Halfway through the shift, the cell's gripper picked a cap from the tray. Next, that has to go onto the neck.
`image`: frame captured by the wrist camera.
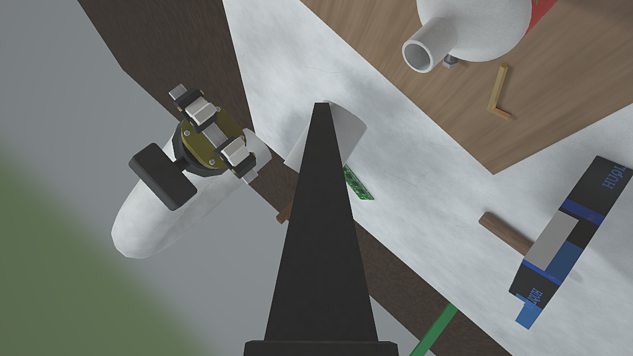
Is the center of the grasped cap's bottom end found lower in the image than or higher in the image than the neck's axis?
Higher

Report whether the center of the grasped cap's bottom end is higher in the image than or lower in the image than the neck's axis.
Higher

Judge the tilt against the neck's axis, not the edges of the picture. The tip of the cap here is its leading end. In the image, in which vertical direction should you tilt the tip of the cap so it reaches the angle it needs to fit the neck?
Down

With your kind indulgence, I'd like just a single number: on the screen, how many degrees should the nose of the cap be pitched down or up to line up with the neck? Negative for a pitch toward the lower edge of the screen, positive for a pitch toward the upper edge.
-14.4°

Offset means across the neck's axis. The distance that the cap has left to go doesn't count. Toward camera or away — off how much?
2.6 mm away from the camera.

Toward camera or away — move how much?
2.6 mm toward the camera.

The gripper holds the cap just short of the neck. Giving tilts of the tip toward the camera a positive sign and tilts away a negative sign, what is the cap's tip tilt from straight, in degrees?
+17.0°

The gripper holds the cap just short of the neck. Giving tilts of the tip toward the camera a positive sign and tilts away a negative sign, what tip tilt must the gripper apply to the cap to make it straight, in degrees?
-17.0°
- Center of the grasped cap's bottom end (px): (345, 114)
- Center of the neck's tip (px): (417, 57)
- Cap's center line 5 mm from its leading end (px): (338, 125)
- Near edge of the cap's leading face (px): (350, 111)
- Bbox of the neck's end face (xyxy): [401, 40, 433, 73]
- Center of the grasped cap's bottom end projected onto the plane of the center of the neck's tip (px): (408, 54)
